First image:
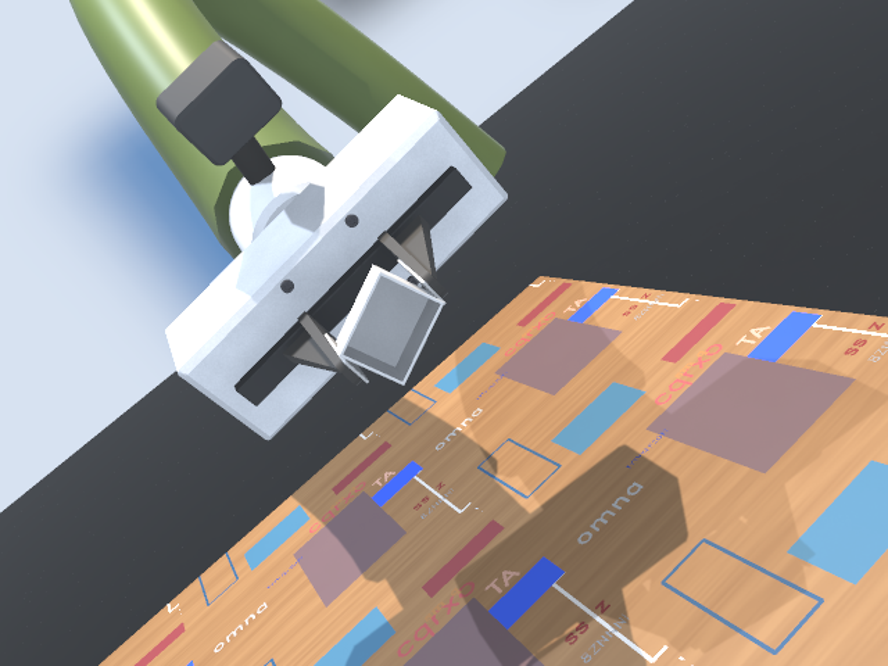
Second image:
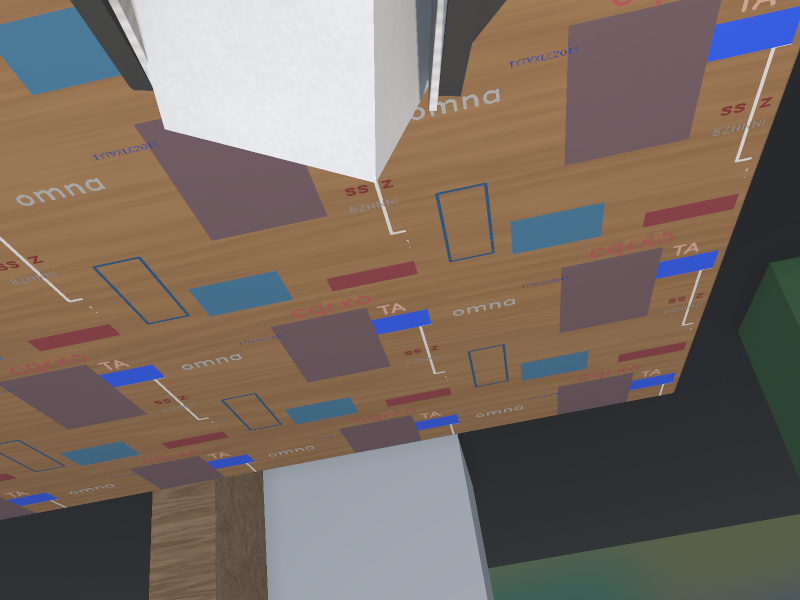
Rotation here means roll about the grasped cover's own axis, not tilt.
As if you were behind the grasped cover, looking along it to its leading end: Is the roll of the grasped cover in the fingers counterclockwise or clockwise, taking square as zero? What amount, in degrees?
clockwise, 19°

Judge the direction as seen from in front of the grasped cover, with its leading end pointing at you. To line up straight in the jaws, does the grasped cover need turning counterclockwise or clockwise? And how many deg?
clockwise, 19°

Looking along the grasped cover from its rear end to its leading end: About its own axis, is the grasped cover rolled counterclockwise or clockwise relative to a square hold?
clockwise

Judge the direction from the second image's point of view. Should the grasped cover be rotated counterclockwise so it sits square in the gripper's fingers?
yes
